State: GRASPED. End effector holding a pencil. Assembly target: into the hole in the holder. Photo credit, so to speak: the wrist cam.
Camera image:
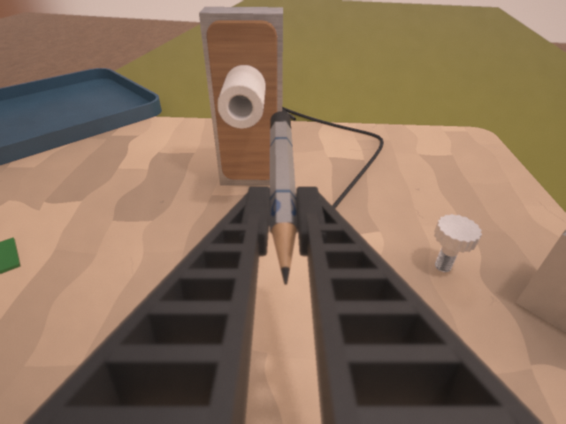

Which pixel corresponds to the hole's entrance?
[240, 107]
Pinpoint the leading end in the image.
[280, 119]
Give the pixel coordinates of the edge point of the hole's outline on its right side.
[252, 109]
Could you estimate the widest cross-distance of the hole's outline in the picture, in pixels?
25 px
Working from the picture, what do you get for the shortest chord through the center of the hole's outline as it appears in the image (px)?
23 px
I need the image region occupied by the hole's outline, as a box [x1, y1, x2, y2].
[228, 95, 252, 119]
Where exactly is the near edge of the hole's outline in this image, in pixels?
[241, 95]
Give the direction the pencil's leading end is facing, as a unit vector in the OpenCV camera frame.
[-0.02, -0.69, 0.72]
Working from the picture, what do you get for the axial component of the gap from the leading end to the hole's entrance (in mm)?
9.8 mm
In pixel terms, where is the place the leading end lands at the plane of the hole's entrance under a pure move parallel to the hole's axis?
[280, 110]
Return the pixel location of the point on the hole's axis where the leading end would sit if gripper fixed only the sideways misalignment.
[238, 116]
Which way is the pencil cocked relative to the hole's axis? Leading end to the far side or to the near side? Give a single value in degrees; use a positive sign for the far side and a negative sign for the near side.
-5
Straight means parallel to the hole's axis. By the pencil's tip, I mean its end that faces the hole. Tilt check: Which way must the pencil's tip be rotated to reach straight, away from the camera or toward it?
The tip must be rotated 5° away from the camera.
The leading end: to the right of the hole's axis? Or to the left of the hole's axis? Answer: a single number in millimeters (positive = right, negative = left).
19.0
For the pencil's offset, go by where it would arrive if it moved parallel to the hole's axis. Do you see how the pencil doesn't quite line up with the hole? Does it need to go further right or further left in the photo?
It needs to go further left.
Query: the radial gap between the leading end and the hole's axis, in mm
19.1 mm
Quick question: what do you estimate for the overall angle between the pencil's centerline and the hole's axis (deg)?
5°
